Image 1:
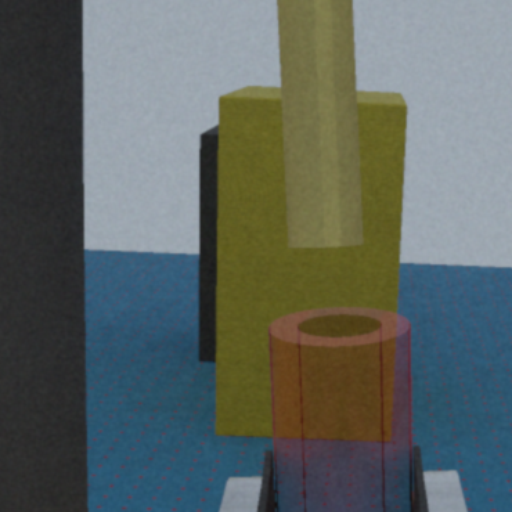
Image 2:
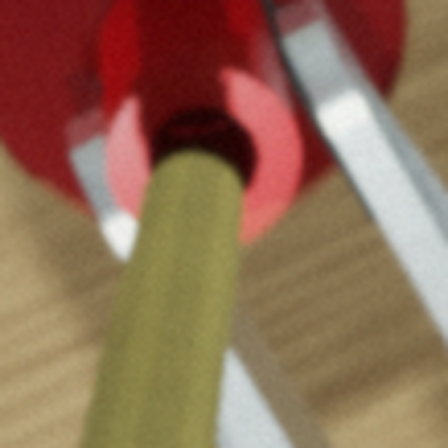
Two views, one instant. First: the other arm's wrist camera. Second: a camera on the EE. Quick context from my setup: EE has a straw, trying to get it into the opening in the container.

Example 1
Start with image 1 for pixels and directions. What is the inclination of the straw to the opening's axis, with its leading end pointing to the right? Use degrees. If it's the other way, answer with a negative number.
0.9

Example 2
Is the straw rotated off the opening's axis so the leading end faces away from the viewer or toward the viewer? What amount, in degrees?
8.8° toward

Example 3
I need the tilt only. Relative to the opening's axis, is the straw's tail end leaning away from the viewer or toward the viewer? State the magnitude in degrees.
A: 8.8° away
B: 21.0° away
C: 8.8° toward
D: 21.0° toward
A

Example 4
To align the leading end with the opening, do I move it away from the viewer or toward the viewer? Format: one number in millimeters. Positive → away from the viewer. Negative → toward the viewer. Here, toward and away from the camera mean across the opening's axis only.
-0.3
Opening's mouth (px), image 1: (339, 325)
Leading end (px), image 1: (325, 245)
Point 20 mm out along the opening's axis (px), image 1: (335, 155)
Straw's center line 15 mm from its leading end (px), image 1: (320, 115)
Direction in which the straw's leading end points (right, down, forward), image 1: [0.04, 1.00, 0.07]
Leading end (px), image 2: (192, 204)
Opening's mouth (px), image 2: (203, 160)
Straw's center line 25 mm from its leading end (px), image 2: (178, 284)
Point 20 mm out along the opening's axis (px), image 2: (215, 246)
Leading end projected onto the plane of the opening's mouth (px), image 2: (187, 164)
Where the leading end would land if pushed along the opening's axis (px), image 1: (328, 325)

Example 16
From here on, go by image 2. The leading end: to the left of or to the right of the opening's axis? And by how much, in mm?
1.4 mm left

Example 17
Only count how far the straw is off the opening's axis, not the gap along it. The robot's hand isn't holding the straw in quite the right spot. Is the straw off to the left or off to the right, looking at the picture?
It's off to the left.
